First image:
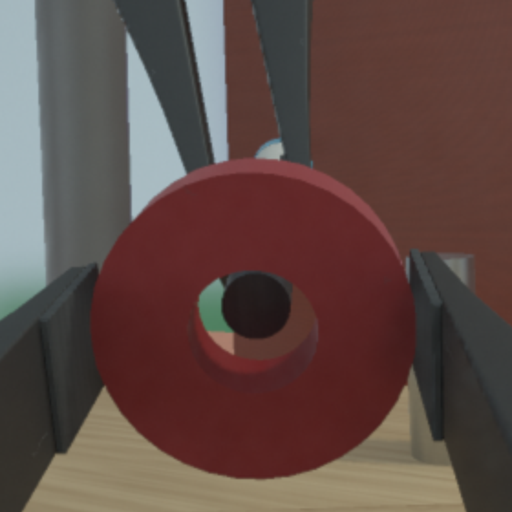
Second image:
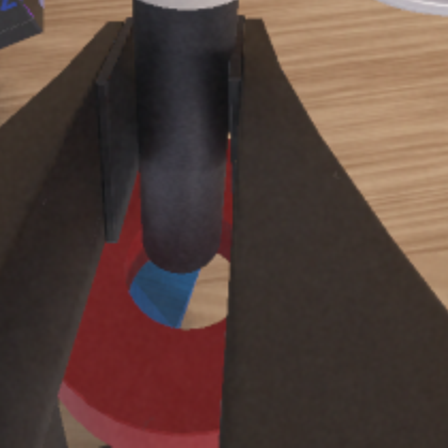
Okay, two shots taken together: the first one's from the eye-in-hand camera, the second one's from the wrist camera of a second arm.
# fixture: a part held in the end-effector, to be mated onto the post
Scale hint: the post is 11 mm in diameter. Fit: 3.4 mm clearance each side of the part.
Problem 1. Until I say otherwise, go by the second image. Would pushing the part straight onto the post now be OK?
Yes. It's lined up and straight, so slide it straight on.
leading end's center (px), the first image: [258, 304]
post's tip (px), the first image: [255, 306]
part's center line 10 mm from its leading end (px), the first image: [253, 329]
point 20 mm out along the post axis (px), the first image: [245, 359]
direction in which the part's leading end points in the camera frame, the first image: [0.02, -0.22, 0.97]
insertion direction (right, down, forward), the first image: [0.02, -0.22, 0.97]
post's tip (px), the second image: [181, 236]
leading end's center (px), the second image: [188, 266]
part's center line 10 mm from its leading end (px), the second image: [187, 298]
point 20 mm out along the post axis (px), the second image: [180, 300]
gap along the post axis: 4.8 mm
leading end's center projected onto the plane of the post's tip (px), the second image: [188, 249]
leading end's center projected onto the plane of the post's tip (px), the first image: [260, 293]
